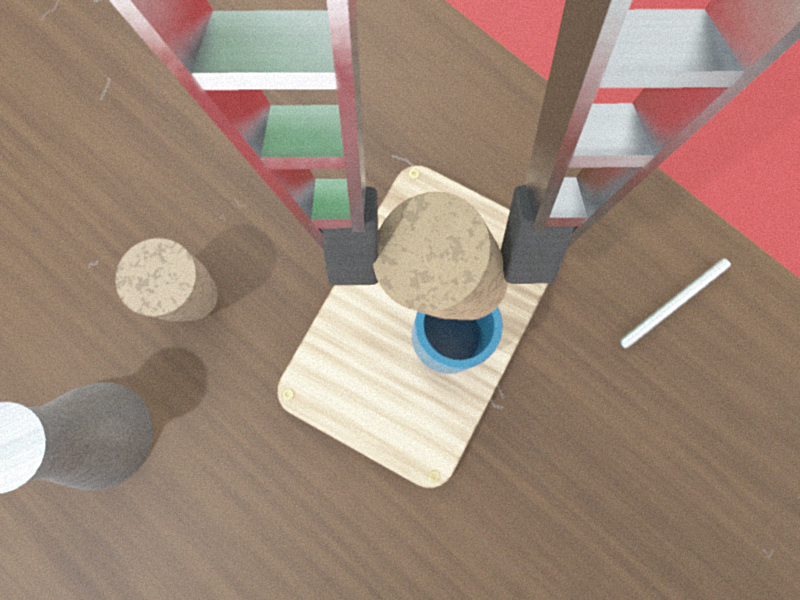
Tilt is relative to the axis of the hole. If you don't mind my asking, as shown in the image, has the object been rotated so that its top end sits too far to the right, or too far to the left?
Its top end sits 22° too far to the left.
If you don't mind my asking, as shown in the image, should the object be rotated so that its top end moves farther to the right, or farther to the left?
Its top end should move 22° farther to the right.
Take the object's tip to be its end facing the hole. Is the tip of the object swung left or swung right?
It's swung right.
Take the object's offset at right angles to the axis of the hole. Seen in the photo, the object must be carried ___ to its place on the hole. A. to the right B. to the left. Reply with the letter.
A
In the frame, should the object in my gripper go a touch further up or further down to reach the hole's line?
down
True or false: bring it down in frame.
True
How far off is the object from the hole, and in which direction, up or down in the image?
4.7 mm up
